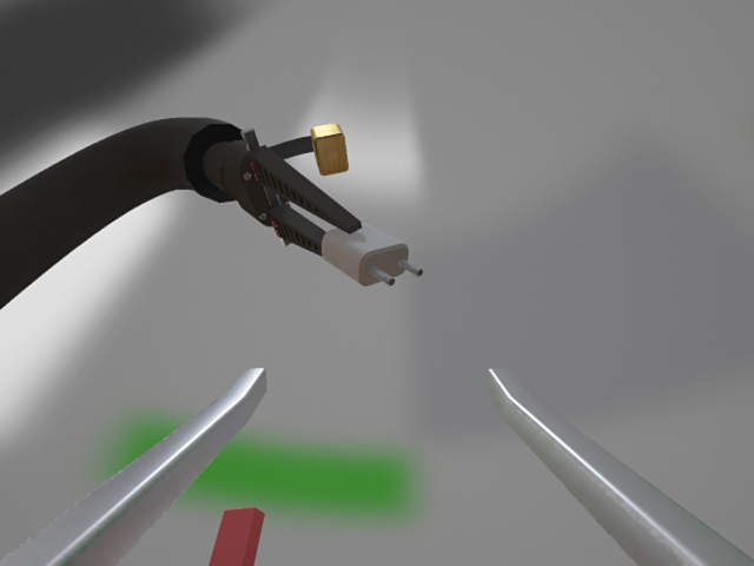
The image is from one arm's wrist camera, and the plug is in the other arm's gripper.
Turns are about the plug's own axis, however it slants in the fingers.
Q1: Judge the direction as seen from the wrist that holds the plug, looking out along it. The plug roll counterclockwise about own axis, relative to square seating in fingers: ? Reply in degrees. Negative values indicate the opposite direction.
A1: +17

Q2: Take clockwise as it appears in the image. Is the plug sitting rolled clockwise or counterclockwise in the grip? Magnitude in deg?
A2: clockwise, 17°

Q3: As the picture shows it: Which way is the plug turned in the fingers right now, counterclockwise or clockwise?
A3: clockwise
